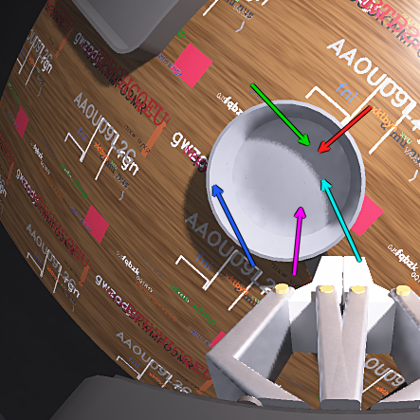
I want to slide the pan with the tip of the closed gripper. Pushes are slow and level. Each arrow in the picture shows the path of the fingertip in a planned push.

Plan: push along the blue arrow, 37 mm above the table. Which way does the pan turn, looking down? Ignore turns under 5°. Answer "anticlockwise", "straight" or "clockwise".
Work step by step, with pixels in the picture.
The push goes from (253, 265) to (214, 186).
In the picture, it goes mostly up.
The center of mass is at (290, 186). Projected to the push's height, it's at (286, 189).
The push's line passes left of the center of mass.
Pushing up, left of the center of mass, turns it clockwise.
Answer: clockwise
